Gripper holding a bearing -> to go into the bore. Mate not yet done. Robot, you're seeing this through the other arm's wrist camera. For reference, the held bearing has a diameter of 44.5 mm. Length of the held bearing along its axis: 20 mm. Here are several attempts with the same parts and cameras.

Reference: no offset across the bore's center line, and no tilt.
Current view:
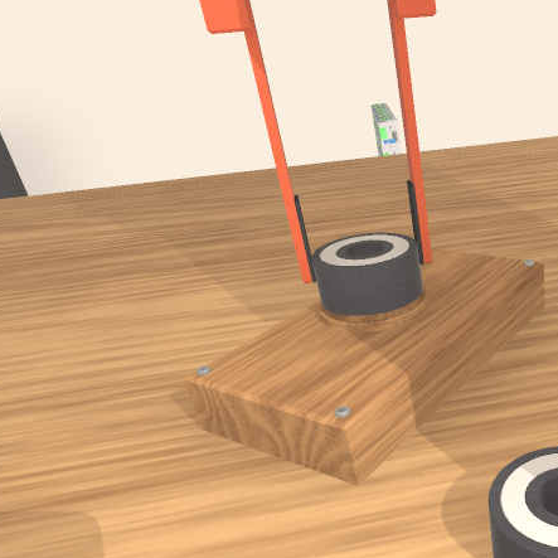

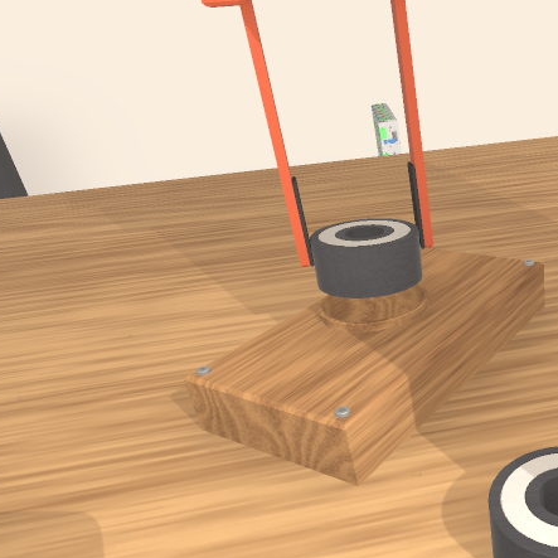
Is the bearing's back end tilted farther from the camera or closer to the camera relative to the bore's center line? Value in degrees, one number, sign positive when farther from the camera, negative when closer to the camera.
2
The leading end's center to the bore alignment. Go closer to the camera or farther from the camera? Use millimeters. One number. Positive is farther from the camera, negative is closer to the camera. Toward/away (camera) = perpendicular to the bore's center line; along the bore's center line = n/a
2.4
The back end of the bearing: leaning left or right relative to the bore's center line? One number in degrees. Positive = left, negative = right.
-2
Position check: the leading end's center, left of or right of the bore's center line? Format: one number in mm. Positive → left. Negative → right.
-0.3
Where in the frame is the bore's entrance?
x=373, y=299
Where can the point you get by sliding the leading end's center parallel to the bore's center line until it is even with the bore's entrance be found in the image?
x=374, y=301
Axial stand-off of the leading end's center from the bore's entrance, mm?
10.6 mm

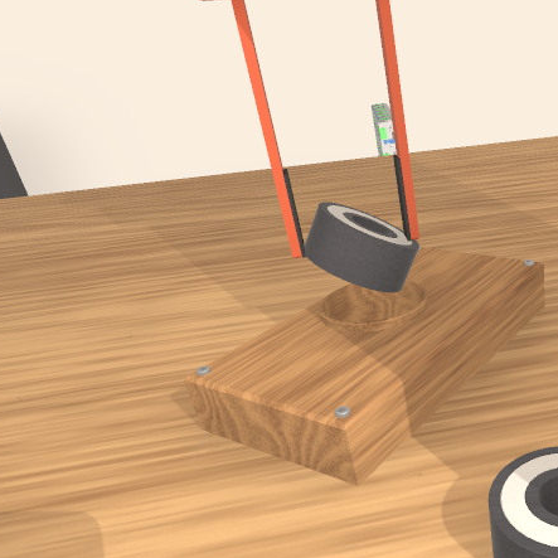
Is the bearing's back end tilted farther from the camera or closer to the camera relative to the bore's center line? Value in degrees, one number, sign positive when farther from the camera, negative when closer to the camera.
2
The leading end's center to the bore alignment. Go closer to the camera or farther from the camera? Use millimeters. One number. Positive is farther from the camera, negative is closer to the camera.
-3.3
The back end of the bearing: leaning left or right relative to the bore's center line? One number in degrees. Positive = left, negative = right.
-30
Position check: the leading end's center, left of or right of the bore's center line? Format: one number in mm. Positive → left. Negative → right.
5.9
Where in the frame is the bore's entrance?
x=373, y=299
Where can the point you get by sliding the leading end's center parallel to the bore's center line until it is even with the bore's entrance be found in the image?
x=359, y=298
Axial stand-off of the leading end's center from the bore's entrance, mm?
14.3 mm

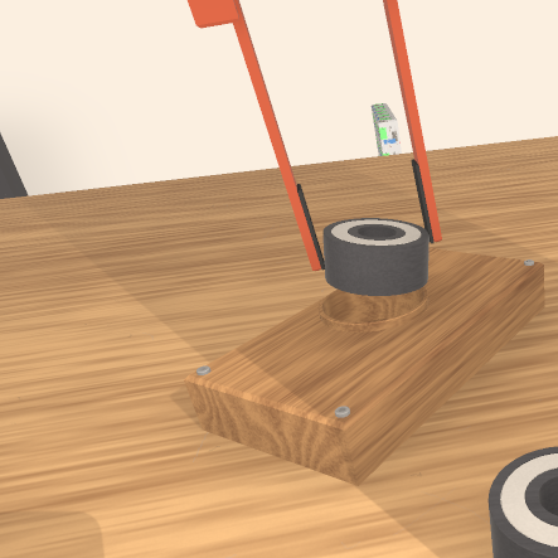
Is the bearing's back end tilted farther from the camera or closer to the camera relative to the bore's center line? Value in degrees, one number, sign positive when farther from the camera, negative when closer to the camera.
0
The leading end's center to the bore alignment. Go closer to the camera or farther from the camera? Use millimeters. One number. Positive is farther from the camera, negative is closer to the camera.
-3.7
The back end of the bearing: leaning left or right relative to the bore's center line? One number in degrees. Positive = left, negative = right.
-9
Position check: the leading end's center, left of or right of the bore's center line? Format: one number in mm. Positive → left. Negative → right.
-3.2
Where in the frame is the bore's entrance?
x=373, y=299
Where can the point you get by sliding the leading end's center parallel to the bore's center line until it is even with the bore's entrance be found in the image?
x=380, y=295
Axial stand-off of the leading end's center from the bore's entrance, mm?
8.6 mm
